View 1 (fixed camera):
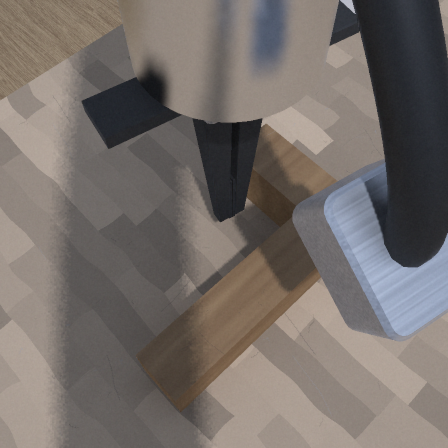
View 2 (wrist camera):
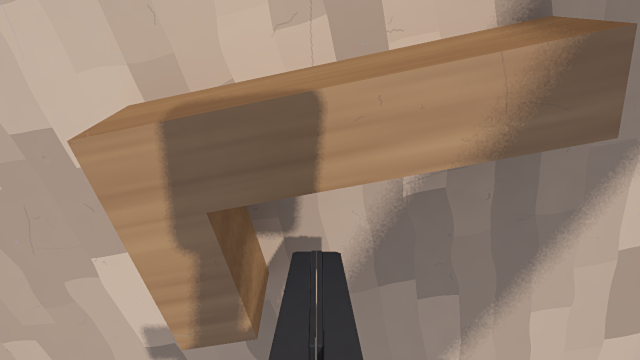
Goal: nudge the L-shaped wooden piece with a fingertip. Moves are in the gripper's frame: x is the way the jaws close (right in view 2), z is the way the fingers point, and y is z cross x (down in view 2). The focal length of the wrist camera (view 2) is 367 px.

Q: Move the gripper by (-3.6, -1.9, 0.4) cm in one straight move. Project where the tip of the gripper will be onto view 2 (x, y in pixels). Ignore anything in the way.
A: (189, 195)

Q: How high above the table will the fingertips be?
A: 2.2 cm

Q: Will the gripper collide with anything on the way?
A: Yes.

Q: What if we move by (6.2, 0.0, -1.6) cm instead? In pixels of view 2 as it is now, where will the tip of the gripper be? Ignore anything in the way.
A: (551, 298)

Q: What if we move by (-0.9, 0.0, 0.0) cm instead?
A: (287, 257)

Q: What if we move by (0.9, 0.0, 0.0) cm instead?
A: (345, 257)
